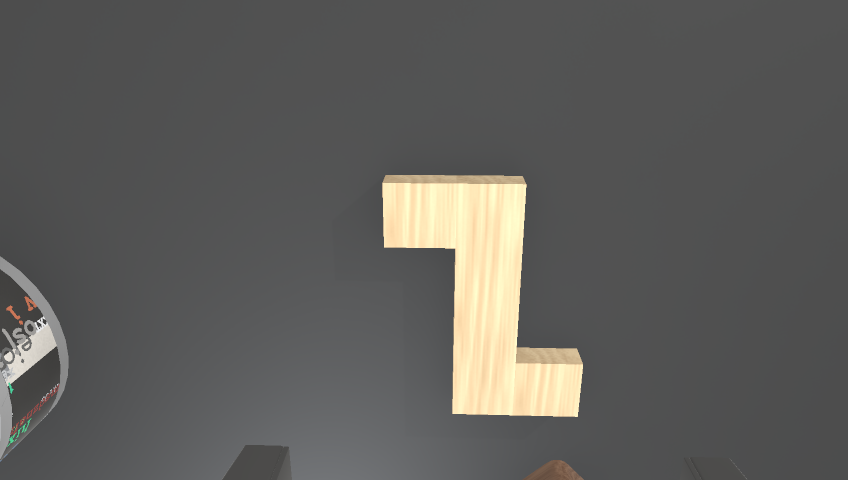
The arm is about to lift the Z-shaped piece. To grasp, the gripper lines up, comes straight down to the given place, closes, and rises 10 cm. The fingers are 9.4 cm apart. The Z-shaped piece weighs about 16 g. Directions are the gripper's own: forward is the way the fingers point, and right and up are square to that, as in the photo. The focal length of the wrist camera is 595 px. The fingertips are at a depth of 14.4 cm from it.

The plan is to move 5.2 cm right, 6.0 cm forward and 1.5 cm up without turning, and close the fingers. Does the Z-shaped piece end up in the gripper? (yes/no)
no
